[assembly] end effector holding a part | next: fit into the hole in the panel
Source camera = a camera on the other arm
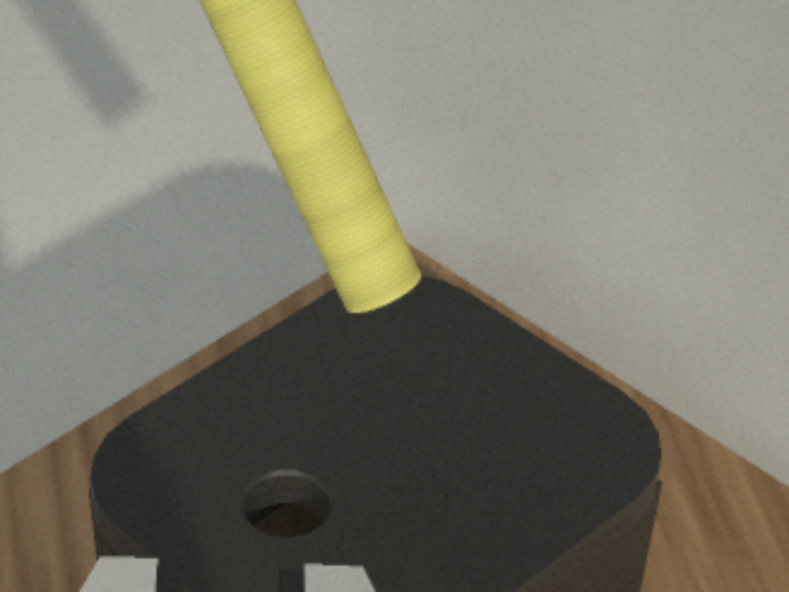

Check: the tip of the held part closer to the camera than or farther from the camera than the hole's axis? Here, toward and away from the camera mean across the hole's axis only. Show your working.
Bottom at [383, 291], hole at [286, 503]
Gap along the axis ≈ 19.3 mm
Pushed straight in, it lands at [376, 436]
Its miss has a component of 69.0 px farther from the camera
Scale that way ≈ 7.07 px/mm
Offset = 69.0 / 7.07 = 9.8 mm
So: Farther
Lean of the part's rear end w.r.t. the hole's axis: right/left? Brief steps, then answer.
Bottom at [383, 291]
20 mm back along its center line: [295, 102]
If it were straight, that would be at [391, 116]
The difference has a component of 97.0 px left
At about 11.21 px/mm, that's 97.0 / 11.21 = 8.7 mm
Its rear end leans asin(8.7 / 20) = 26° that way, so its bottom points right
So: Left
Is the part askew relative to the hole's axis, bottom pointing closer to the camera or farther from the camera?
Closer
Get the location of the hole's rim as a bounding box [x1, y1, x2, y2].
[244, 472, 329, 534]
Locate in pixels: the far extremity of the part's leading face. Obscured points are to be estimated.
[389, 275]
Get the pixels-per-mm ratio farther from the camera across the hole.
7.3
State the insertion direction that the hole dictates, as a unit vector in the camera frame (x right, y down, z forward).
[0.04, 0.68, 0.73]
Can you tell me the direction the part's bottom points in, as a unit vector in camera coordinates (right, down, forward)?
[0.44, 0.82, 0.36]
